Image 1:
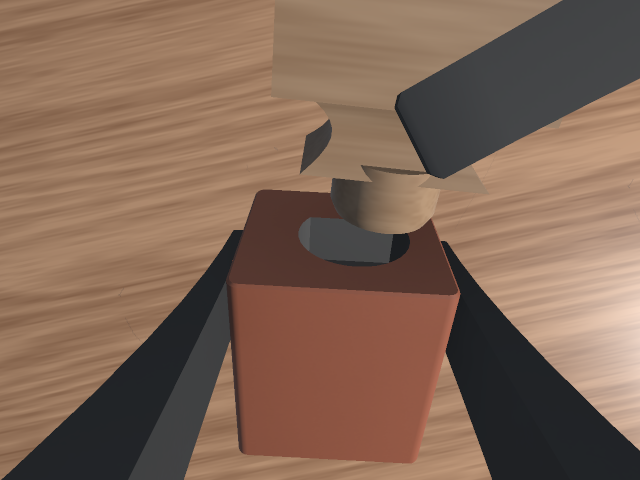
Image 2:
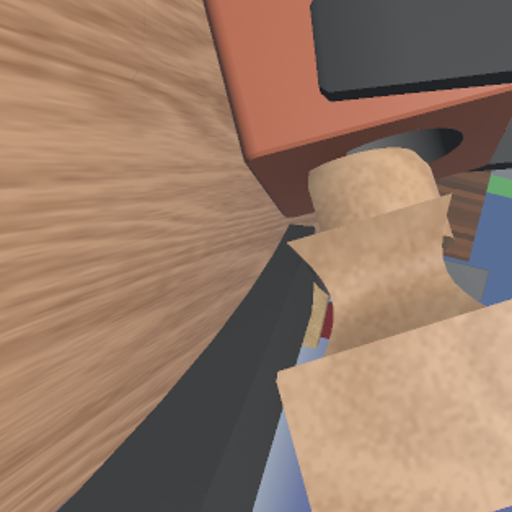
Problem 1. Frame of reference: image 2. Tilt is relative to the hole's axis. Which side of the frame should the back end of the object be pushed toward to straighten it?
Left
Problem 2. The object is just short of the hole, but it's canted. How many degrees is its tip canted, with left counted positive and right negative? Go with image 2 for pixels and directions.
+2°
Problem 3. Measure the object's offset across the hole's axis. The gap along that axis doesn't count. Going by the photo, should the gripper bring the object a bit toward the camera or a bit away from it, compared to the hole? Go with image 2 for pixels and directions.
A bit away from the camera, 7 mm.
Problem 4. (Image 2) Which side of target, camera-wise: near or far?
Near.
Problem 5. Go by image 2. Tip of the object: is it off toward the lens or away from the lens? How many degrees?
Away from the lens, 3°
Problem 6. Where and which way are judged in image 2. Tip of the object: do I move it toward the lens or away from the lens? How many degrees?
Toward the lens, 3°
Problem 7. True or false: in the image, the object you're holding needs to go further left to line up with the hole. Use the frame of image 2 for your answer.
False
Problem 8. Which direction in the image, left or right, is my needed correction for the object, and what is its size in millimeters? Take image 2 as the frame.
Right, 8 mm
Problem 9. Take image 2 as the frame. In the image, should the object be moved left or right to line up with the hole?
Right
